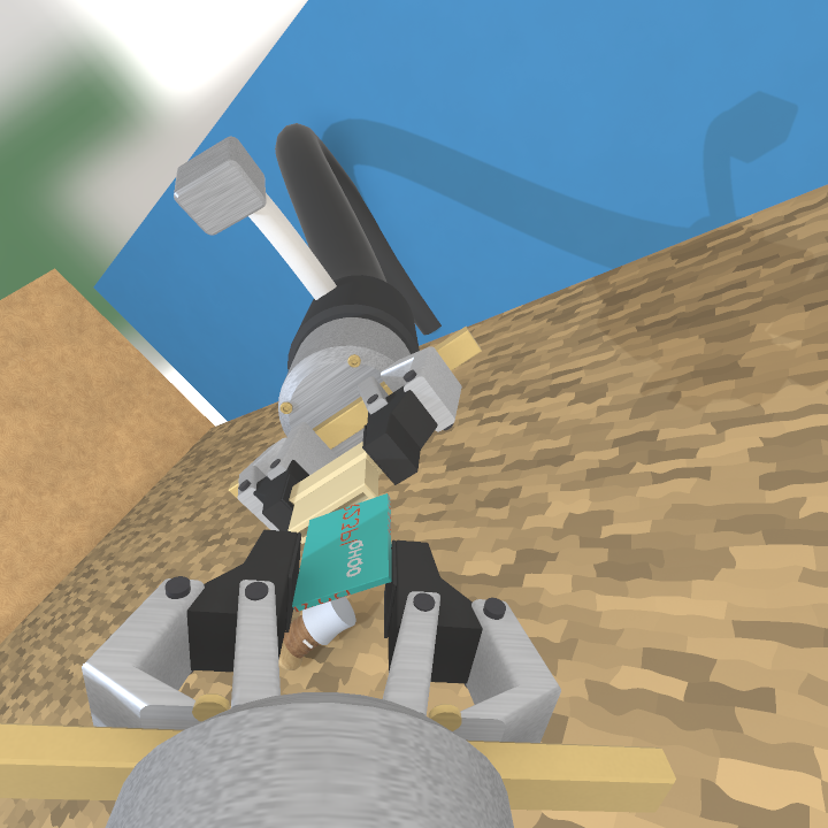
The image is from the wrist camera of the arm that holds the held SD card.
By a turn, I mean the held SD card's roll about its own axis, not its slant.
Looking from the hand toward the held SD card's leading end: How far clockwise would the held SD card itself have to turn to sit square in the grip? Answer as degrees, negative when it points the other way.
29

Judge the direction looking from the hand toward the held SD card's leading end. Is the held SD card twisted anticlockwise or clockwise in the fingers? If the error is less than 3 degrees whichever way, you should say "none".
Anticlockwise

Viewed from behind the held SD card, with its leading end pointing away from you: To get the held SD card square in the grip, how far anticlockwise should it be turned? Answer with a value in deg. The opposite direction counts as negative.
-29

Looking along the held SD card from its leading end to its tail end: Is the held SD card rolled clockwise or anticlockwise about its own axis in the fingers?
Clockwise
